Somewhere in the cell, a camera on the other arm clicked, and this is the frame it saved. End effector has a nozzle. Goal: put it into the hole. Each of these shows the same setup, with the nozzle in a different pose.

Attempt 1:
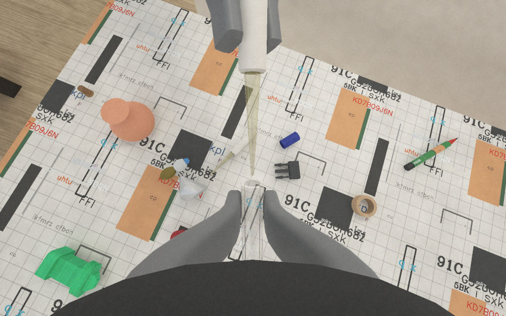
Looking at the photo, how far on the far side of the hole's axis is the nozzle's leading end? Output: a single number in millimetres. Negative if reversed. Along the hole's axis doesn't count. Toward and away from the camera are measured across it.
0.0

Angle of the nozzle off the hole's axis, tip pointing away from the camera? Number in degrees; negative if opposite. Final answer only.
0

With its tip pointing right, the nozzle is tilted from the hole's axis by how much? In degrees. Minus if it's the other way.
0

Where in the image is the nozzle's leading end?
[252, 175]

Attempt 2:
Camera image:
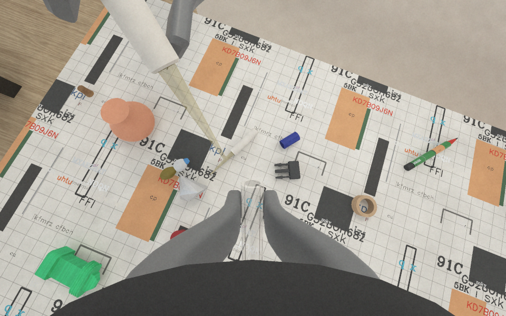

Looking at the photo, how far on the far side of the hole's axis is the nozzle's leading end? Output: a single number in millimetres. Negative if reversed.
5.1

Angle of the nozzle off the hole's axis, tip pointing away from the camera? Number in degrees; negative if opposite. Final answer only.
16

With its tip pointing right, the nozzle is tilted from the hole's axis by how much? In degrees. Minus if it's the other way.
26

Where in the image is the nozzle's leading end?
[225, 159]

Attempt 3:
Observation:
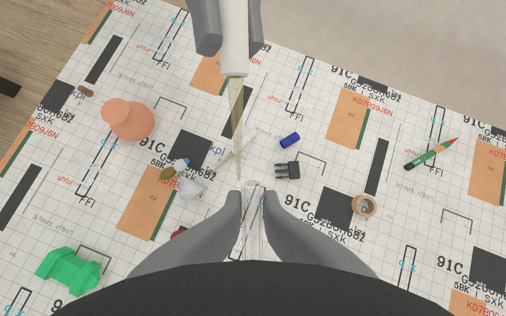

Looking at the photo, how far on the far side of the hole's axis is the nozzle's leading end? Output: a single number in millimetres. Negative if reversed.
-1.9

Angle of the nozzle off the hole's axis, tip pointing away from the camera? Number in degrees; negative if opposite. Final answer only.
0

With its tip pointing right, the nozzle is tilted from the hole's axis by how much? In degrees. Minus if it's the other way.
1

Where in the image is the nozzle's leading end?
[238, 180]

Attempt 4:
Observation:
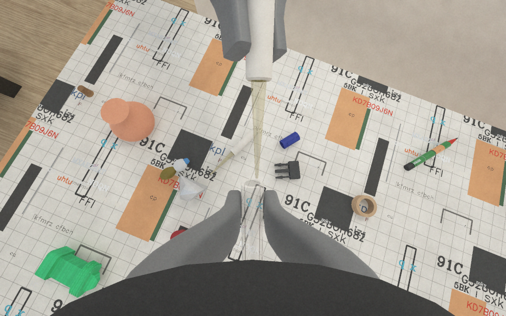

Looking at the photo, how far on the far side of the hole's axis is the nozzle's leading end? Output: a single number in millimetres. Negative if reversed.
3.7

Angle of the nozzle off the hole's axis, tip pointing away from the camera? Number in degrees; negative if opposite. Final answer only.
0

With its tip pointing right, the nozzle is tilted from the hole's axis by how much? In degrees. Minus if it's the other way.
-1

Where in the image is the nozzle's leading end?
[256, 178]

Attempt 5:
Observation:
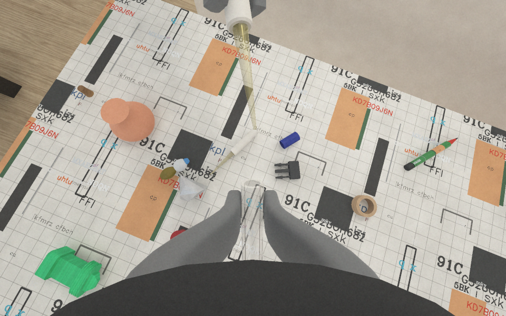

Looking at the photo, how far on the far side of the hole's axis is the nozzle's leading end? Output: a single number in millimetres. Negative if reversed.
-3.0

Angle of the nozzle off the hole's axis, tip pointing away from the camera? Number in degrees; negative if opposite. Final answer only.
-16

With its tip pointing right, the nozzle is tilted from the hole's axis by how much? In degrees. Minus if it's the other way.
8

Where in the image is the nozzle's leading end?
[254, 129]

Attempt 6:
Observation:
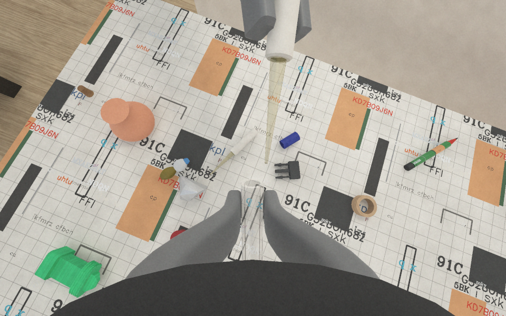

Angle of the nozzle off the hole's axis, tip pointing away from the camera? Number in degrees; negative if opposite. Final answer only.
-4

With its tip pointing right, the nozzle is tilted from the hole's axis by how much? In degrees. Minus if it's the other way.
-6

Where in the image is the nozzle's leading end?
[266, 163]

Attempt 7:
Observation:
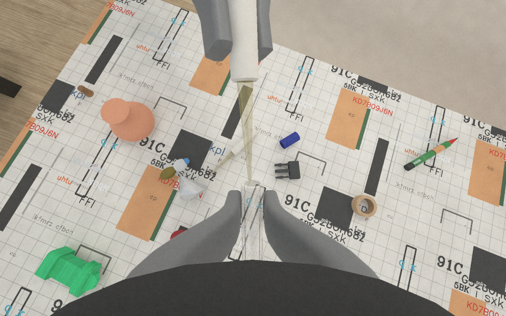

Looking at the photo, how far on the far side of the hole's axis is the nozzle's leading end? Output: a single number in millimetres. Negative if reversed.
-0.7

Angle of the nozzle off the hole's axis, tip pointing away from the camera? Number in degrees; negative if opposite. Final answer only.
0

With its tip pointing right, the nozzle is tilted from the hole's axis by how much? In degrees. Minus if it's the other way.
2

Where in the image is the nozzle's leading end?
[249, 182]

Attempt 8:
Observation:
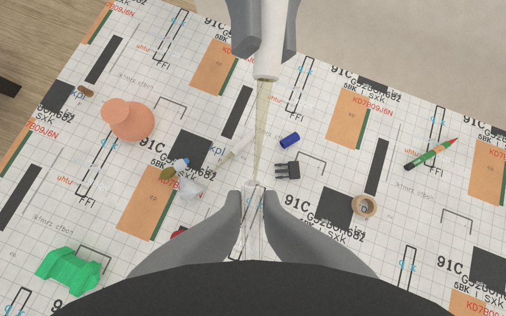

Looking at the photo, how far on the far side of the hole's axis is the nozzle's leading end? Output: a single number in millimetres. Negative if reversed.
-1.9

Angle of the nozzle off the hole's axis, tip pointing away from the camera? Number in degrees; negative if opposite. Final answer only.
-4

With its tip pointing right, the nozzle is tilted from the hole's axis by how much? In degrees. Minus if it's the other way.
-6

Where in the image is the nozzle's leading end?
[254, 181]
